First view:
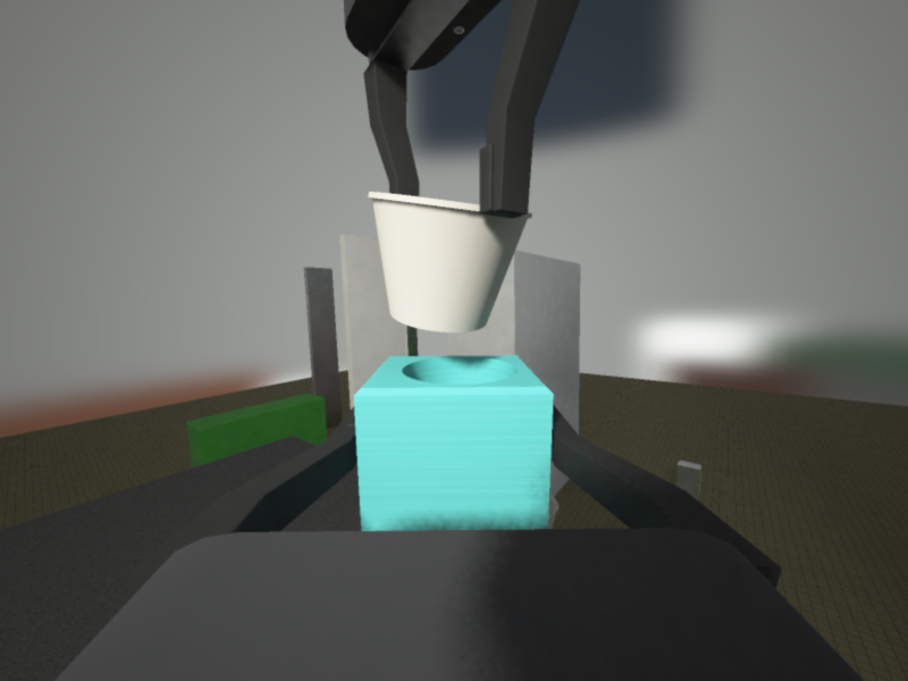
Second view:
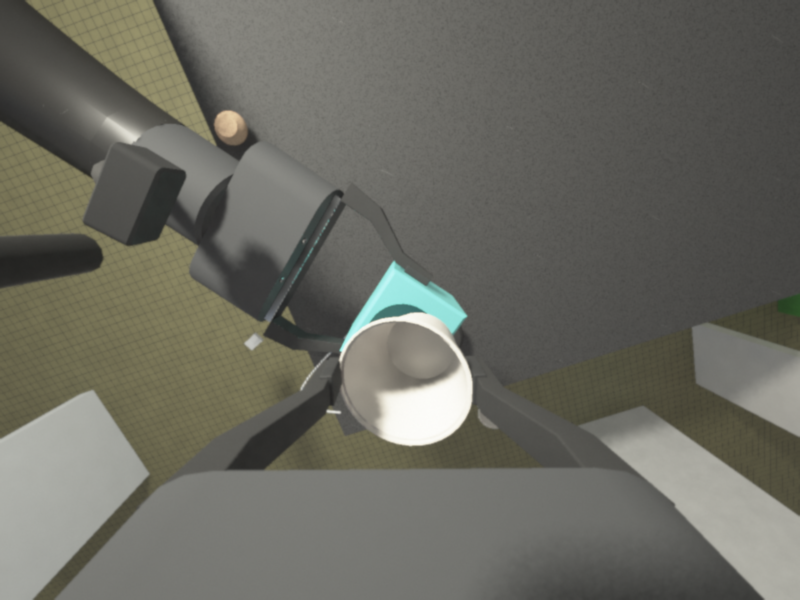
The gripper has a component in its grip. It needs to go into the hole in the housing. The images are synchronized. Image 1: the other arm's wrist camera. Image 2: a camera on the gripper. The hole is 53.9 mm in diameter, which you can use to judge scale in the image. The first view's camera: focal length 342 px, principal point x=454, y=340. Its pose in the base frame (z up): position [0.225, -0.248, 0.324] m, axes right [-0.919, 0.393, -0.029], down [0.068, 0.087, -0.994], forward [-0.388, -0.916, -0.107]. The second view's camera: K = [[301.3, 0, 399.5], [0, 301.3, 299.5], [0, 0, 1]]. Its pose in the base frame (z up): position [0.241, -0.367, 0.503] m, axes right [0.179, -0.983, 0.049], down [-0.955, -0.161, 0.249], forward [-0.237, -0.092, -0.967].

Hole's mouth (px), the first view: x=459, y=368
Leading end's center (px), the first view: x=438, y=315
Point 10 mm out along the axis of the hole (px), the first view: x=459, y=347
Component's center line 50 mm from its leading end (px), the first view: x=451, y=205
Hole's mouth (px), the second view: x=401, y=338
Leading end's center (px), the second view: x=419, y=346
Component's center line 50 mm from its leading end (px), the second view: x=402, y=384
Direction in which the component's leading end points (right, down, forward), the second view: [0.24, -0.23, 0.94]
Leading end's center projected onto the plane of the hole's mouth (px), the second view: x=417, y=334
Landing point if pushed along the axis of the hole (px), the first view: x=439, y=364

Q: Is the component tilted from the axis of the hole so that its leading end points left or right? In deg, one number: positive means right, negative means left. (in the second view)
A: 14

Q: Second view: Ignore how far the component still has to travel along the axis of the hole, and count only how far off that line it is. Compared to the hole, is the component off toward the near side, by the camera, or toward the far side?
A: Toward the near side, 2.6 mm.

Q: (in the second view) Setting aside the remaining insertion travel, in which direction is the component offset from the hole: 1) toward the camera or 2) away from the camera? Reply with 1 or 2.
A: 1

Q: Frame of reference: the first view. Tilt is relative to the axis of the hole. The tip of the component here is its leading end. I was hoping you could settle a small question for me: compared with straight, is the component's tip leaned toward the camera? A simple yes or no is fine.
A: No

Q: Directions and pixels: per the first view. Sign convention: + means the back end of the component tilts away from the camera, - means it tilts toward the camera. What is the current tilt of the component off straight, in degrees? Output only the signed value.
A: -12
